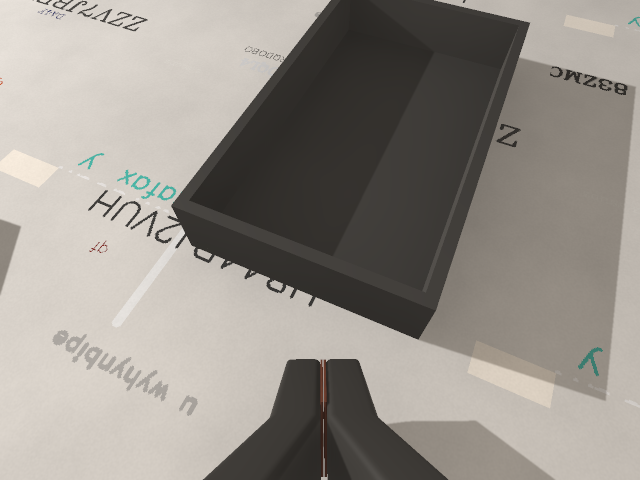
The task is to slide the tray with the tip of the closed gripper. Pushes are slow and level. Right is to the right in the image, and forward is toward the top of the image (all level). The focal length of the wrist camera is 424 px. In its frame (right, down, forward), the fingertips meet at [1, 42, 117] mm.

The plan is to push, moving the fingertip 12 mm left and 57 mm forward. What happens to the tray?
It slides, and turns clockwise by about 10° (seen from above).
